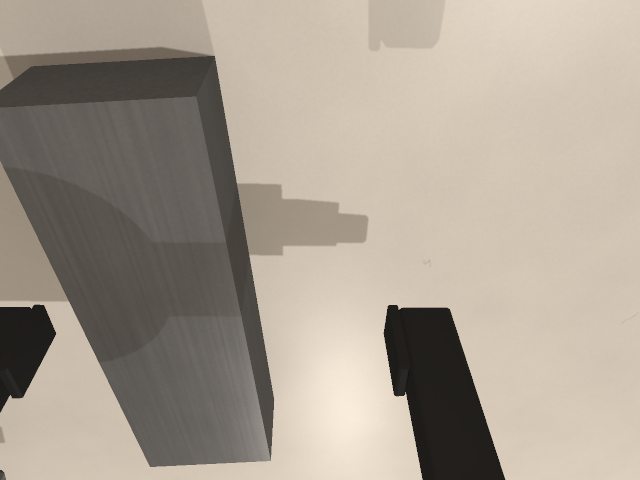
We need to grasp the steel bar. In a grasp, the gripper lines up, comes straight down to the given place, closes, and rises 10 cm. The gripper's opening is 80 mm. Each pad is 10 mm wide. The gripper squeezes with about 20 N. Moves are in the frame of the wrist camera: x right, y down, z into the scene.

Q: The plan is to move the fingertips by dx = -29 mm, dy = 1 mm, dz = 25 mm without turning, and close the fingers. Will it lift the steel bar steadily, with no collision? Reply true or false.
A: true

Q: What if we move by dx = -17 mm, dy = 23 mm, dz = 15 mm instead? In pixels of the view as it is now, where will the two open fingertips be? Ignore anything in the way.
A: [18, 395] and [317, 394]

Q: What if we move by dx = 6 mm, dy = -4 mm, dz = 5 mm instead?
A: [88, 298] and [407, 298]

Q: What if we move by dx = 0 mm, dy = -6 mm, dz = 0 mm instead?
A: [51, 293] and [385, 294]
